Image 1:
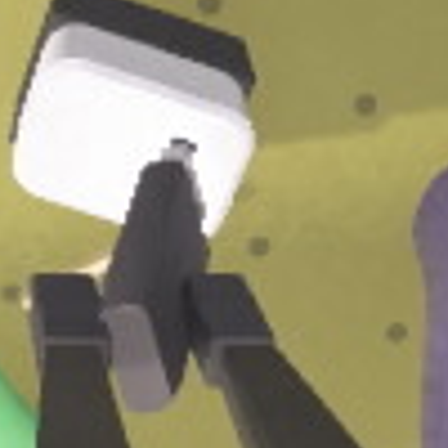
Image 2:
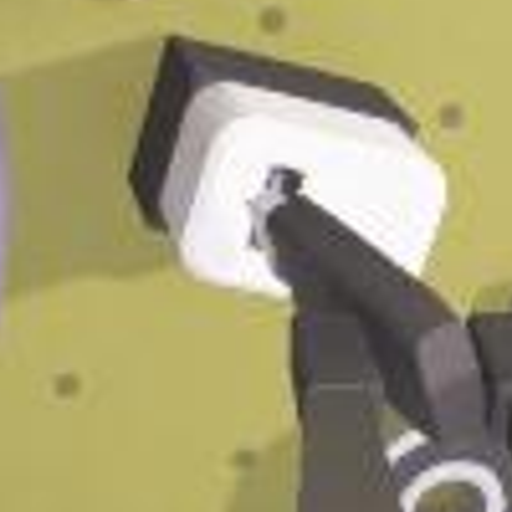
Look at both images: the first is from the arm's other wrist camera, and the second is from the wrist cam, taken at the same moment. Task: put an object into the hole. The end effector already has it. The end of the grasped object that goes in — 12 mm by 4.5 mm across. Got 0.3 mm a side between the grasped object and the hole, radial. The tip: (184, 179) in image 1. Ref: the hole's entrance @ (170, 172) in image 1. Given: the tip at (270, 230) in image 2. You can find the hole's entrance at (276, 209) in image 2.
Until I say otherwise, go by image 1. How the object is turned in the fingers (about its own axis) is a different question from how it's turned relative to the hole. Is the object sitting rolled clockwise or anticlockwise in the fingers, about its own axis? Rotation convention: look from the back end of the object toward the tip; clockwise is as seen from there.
Anticlockwise
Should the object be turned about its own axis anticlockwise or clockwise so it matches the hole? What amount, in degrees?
36 degrees clockwise
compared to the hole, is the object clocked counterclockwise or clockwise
counterclockwise
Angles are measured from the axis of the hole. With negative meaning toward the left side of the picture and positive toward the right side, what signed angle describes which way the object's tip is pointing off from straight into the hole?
+9°
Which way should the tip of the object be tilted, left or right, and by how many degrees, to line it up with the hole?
Left, 9 degrees
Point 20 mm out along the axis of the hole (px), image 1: (175, 225)
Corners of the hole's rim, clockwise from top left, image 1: (169, 133), (199, 143), (171, 210), (142, 201)
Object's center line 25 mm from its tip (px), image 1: (164, 253)
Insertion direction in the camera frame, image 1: [0.15, -0.50, 0.86]
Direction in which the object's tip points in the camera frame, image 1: [0.30, -0.51, 0.81]
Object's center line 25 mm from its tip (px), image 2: (346, 294)
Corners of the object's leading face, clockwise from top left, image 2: (242, 199), (272, 185), (298, 260), (269, 274)
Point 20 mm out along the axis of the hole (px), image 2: (311, 263)
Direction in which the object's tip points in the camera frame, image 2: [-0.30, -0.39, 0.87]
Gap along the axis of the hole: 5 mm
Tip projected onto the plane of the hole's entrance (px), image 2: (262, 217)
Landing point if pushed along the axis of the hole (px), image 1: (182, 167)
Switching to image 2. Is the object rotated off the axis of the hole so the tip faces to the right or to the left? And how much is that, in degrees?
9 degrees left
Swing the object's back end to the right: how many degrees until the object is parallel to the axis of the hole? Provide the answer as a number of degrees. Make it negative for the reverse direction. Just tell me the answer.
-9
